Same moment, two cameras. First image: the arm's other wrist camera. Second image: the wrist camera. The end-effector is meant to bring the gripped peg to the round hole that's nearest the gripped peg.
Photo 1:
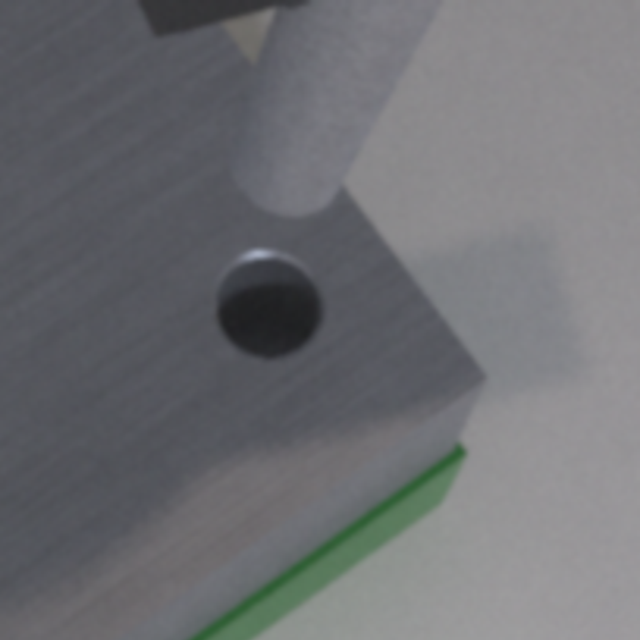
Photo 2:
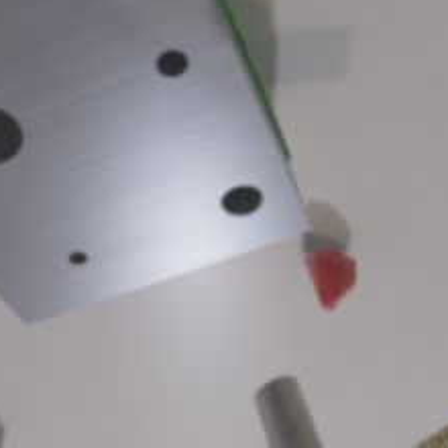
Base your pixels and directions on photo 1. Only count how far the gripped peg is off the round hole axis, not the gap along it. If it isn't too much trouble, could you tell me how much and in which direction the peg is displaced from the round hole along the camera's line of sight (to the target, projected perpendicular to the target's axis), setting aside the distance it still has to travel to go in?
3.9 mm toward the camera
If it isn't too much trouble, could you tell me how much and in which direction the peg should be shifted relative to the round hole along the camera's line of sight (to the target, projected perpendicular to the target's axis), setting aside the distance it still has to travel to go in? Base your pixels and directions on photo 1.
3.9 mm away from the camera
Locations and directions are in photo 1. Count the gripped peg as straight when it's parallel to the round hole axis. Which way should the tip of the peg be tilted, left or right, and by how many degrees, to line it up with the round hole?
Right, 11 degrees
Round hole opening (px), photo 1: (268, 305)
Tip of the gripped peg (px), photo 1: (285, 158)
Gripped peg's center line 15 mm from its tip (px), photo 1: (349, 19)
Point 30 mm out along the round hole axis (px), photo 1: (275, 114)
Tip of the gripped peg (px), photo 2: (275, 389)
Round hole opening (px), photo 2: (242, 201)
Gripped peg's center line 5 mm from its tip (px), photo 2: (289, 429)
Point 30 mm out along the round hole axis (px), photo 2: (277, 362)
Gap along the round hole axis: 31.7 mm
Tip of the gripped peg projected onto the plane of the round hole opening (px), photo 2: (239, 213)
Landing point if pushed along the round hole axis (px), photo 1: (275, 349)
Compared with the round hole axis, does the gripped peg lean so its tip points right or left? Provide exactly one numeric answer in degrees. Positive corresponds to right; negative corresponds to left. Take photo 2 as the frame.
-10
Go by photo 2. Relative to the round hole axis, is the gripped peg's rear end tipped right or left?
Right
